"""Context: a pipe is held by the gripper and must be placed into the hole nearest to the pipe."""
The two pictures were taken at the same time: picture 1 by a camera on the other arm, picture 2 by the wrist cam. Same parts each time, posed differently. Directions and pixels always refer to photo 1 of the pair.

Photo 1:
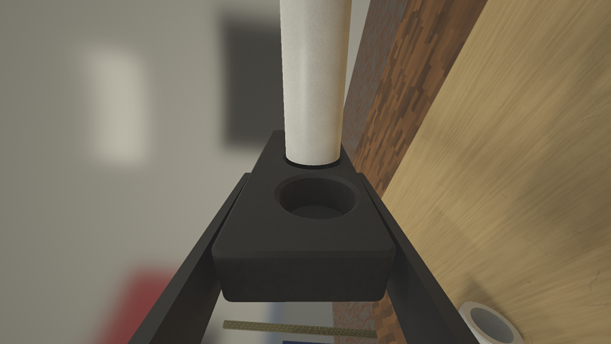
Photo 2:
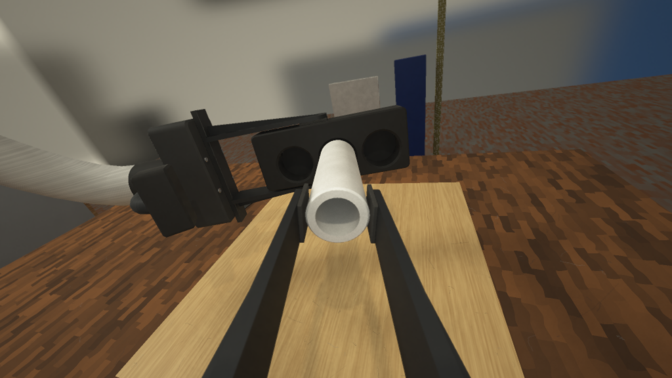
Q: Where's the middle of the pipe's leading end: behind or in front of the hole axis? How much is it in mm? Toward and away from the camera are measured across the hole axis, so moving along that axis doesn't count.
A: 0.1 mm behind

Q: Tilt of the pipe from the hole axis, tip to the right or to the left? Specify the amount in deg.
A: 0°
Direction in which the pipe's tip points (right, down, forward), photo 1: [0.00, 0.90, 0.43]
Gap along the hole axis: 1.6 mm

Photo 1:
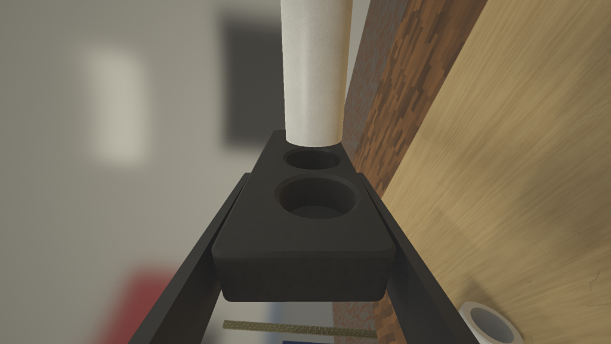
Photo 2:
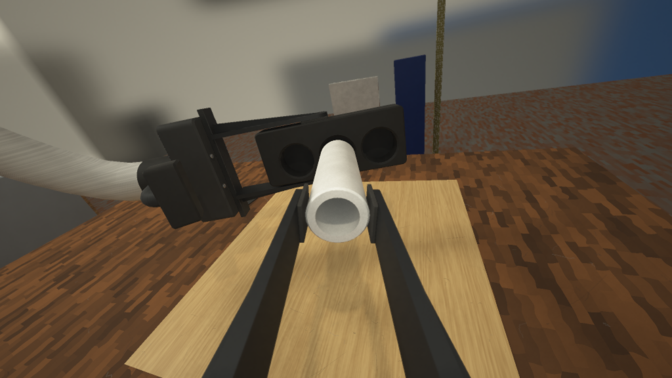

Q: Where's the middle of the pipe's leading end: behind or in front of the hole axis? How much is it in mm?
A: 0.0 mm

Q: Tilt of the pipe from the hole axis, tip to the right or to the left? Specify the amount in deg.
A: 0°
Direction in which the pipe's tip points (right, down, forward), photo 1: [0.00, 0.90, 0.43]
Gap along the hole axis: 12.6 mm

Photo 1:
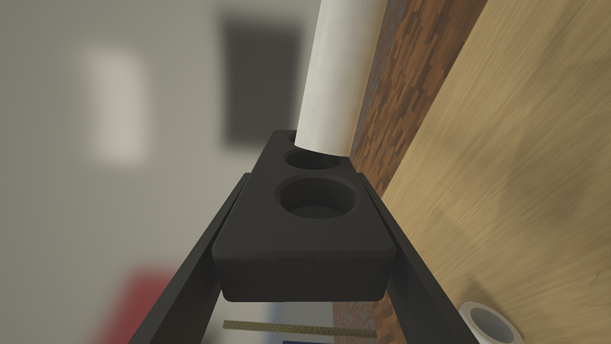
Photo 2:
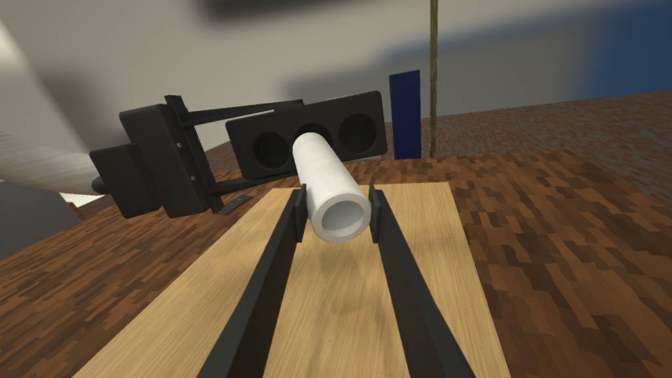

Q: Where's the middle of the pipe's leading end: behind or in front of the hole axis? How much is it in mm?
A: 3.1 mm in front

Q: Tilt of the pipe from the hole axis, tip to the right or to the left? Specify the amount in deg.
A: 10° left
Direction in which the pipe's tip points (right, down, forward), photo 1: [-0.20, 0.96, 0.21]
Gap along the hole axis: 6.0 mm

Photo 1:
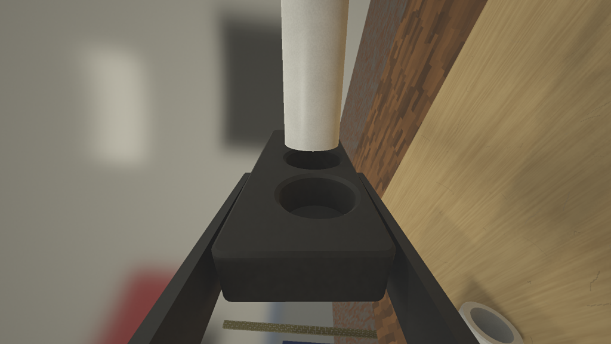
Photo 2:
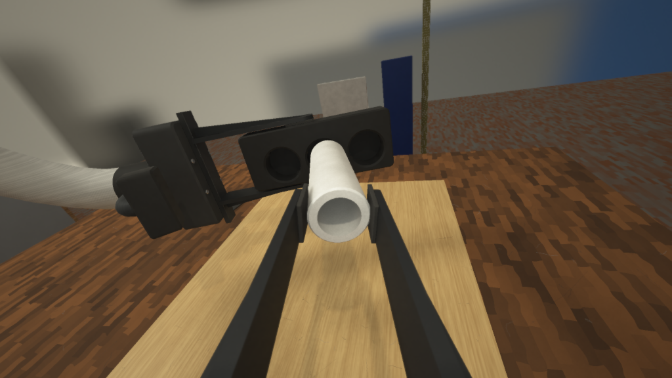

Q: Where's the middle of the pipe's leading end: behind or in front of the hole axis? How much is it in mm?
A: 4.0 mm behind

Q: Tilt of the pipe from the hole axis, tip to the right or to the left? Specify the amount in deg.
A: 0°
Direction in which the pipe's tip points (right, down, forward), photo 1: [-0.01, 0.92, 0.39]
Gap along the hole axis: 7.8 mm

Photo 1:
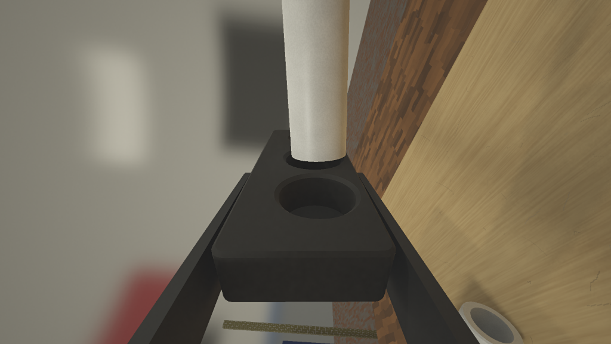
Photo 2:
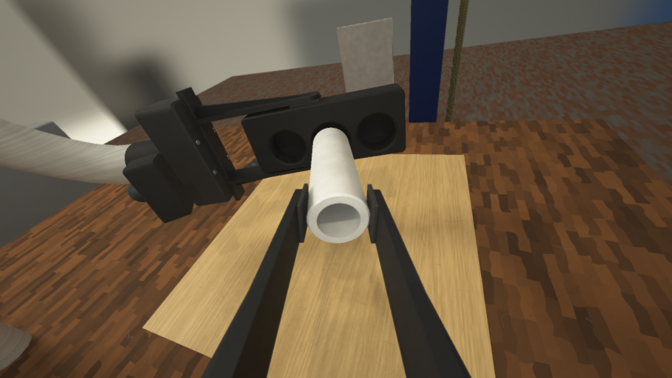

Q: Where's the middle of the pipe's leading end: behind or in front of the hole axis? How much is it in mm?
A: 0.5 mm in front

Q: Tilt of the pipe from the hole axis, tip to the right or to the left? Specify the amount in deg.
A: 3° right
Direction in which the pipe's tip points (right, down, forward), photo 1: [0.04, 0.94, 0.33]
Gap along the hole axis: 2.2 mm

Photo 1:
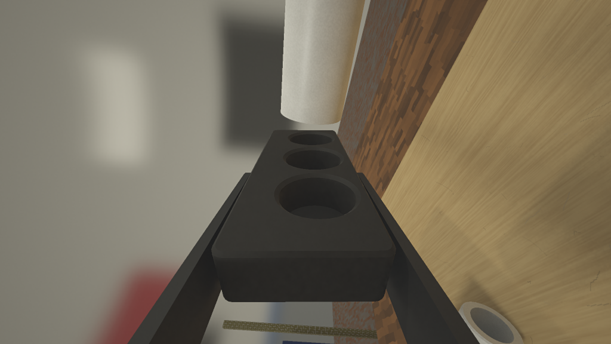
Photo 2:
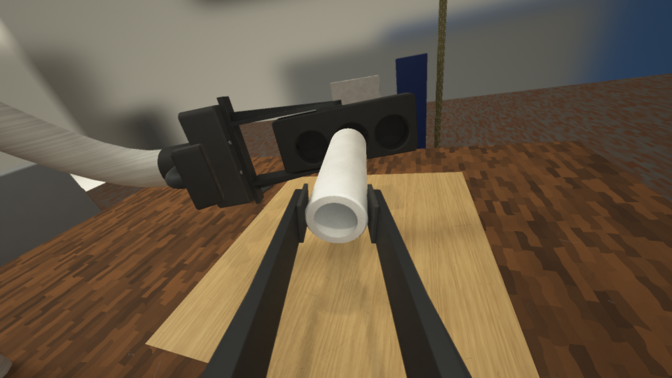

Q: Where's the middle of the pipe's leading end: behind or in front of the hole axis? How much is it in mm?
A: 4.8 mm in front

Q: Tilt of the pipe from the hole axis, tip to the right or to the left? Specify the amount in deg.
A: 6° left
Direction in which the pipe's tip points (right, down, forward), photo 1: [-0.11, 0.84, 0.53]
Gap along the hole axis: 28.1 mm
